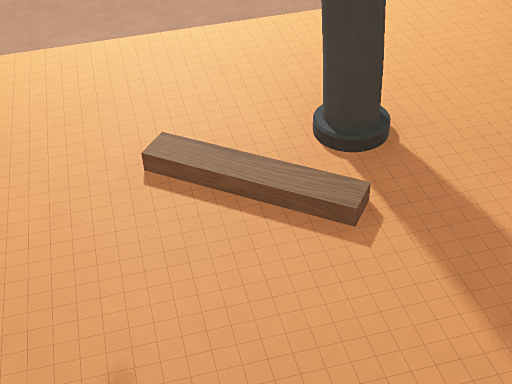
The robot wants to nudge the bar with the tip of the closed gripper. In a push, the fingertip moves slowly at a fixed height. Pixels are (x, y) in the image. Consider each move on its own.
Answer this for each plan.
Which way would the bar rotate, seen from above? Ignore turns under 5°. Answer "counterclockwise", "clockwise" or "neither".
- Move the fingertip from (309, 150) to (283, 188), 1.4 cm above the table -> clockwise
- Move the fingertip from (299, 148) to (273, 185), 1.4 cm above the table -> clockwise
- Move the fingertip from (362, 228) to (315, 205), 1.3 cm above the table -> neither
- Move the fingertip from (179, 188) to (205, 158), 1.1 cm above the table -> clockwise
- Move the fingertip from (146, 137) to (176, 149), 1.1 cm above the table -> neither
